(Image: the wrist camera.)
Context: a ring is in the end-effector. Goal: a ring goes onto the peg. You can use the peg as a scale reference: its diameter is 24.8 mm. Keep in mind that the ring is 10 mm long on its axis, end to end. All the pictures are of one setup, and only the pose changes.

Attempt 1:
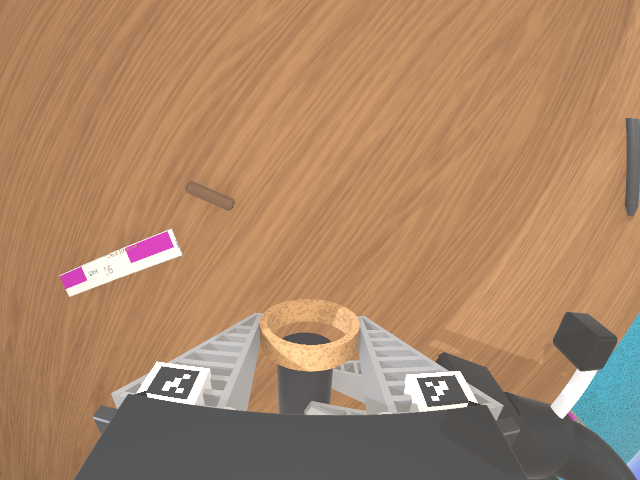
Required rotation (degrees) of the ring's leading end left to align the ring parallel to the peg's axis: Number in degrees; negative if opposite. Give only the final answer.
0

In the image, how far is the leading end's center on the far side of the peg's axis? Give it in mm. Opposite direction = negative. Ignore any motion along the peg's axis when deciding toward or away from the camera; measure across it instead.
0
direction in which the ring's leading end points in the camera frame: [-0.03, 0.96, 0.29]
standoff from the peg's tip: 3 mm

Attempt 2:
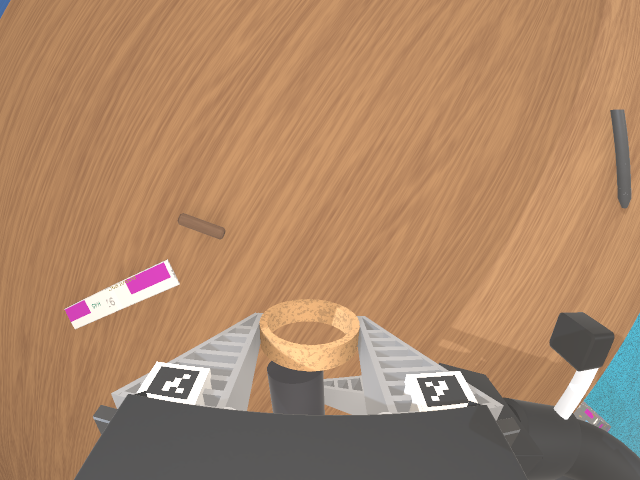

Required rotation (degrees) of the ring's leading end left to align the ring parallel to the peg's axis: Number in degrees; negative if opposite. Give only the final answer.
-4

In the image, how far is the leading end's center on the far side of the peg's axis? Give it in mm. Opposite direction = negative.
-1
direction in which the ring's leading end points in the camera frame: [-0.03, 0.96, 0.29]
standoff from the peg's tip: 13 mm

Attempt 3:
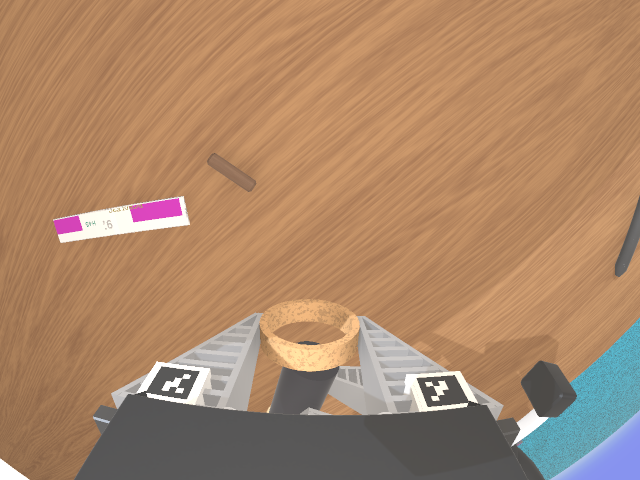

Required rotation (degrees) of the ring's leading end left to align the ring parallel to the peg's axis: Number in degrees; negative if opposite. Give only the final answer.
+14

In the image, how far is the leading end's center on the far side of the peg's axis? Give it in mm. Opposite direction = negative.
-3
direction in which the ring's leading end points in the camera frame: [-0.03, 0.96, 0.29]
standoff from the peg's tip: 12 mm

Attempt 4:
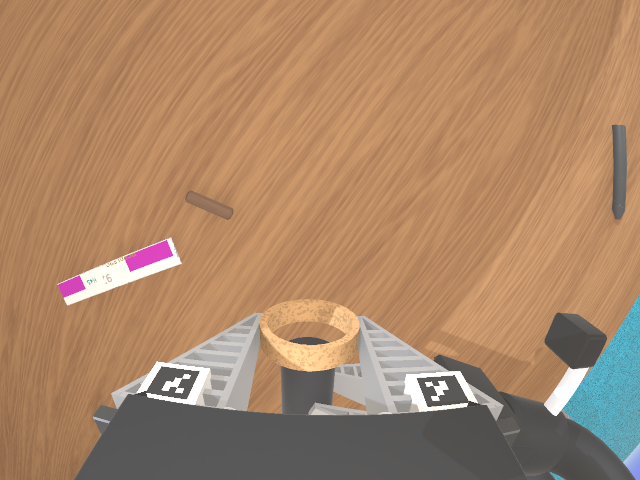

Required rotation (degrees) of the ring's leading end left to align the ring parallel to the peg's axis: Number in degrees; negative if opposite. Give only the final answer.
0

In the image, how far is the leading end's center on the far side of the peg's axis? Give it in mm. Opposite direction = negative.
-3
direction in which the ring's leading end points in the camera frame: [-0.03, 0.96, 0.29]
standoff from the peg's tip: 7 mm

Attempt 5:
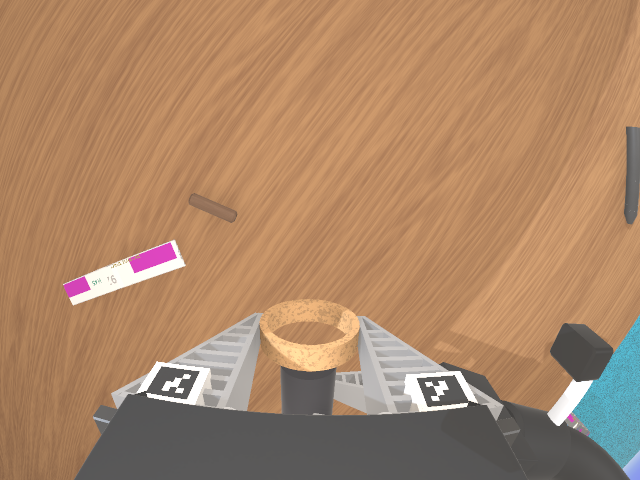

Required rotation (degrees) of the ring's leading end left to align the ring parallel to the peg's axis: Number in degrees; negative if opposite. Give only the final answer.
0

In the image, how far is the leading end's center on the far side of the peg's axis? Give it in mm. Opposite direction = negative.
0
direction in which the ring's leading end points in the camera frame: [-0.03, 0.96, 0.29]
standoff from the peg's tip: 11 mm

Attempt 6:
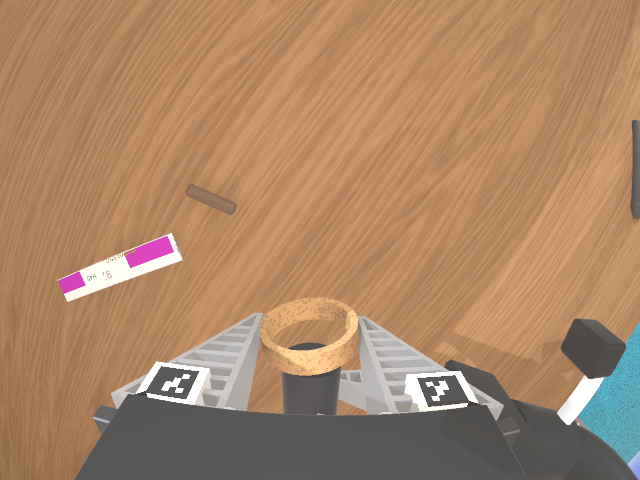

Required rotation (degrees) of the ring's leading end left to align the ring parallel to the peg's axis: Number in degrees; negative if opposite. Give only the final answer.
+8

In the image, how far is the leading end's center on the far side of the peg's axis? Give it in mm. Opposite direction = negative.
+7
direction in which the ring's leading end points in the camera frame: [0.11, 0.92, 0.37]
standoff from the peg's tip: 4 mm
